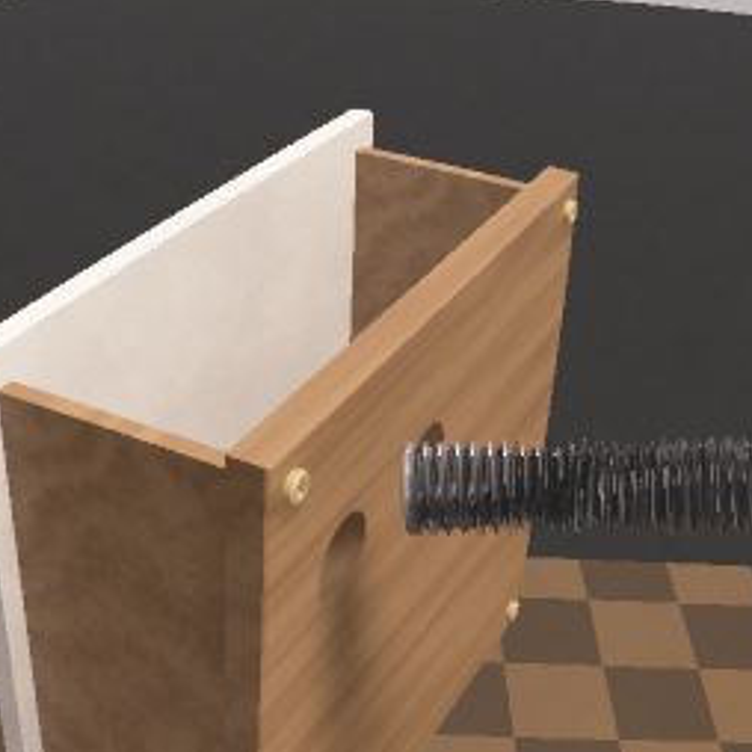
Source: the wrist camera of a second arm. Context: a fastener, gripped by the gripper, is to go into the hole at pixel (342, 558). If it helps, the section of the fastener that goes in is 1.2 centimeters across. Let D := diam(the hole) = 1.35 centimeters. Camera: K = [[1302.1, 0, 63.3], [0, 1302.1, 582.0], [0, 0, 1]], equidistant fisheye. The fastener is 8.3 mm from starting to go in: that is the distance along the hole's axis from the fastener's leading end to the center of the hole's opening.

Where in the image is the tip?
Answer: [407, 488]
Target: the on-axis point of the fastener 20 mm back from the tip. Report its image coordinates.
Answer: [568, 487]
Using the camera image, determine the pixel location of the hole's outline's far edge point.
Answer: [359, 562]
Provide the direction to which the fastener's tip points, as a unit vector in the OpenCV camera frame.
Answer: [-0.92, 0.00, 0.39]
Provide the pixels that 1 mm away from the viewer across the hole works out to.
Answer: 2.6
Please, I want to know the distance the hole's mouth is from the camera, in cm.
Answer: 17.4 cm
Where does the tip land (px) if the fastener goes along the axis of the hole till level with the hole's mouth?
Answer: [348, 468]
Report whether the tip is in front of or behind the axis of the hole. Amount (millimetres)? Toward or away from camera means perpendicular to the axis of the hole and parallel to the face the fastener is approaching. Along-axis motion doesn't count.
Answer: 9.1 mm in front
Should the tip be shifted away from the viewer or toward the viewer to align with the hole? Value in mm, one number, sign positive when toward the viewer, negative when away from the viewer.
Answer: -9.1
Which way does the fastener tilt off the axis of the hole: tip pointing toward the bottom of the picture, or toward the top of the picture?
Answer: down
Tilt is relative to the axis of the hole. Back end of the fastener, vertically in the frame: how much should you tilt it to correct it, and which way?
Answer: 20°, down
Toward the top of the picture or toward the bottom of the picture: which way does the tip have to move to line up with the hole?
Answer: down
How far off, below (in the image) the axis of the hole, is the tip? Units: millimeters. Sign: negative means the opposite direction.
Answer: -11.2
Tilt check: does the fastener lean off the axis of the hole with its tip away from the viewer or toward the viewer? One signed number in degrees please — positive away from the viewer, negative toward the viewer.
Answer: -9
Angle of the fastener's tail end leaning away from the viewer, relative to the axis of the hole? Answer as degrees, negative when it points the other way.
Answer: 9
